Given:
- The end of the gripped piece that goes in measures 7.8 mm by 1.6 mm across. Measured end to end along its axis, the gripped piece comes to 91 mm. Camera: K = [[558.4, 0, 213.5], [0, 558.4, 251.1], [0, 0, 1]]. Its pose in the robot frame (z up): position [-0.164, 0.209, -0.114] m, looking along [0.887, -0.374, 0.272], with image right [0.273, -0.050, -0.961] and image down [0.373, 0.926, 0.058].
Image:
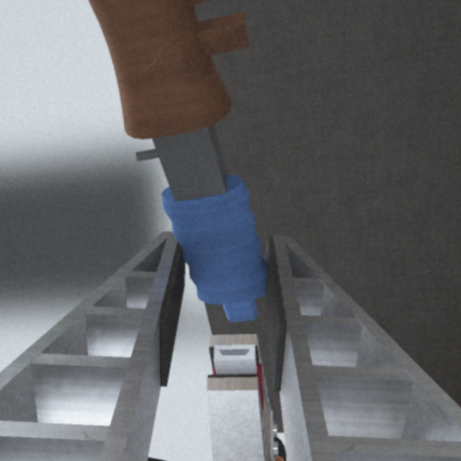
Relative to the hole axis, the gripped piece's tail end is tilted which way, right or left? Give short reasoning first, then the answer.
Leading end at [242, 318]
50 mm back along its center line: [189, 150]
If it were straight, that would be at [225, 149]
The difference has a component of 35.9 px left
At about 5.46 px/mm, that's 35.9 / 5.46 = 6.6 mm
Its tail end leans asin(6.6 / 50) = 8° that way, so its leading end points right
Final answer: Left

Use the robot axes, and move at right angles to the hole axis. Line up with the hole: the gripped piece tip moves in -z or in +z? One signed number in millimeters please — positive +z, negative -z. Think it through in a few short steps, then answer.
Move right ≈ -3.1 mm, along [0.21, -0.15, -0.97]
Move away from the camera ≈ 1.6 mm, along [0.35, -0.91, 0.21]
z: -3.1 × -0.97 + 1.6 × 0.21 = 3.3 mm
Final answer: 3.3

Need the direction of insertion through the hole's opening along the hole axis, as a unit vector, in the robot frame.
[0.92, 0.38, 0.14]

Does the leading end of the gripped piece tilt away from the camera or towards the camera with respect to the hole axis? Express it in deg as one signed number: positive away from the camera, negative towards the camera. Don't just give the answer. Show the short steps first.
If it were straight, the gripped piece would be seen about 38° from end-on
It's seen about 40° from end-on
Its tail end leans 40 - 38 = 2° away from the camera, so its leading end points towards the camera
Final answer: -2

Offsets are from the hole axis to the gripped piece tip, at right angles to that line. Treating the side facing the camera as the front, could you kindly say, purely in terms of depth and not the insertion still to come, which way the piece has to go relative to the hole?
Toward the back

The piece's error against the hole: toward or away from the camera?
Toward

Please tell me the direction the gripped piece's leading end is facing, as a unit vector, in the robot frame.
[0.92, 0.39, 0.00]

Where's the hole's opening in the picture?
[234, 352]

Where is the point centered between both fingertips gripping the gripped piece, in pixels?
[225, 260]

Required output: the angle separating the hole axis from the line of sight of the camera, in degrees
34°

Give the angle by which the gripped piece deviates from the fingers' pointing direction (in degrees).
70°

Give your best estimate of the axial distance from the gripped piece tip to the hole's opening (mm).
16.2 mm

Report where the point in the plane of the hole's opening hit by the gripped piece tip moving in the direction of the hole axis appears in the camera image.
[246, 356]

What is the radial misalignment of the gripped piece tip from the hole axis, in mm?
3.5 mm
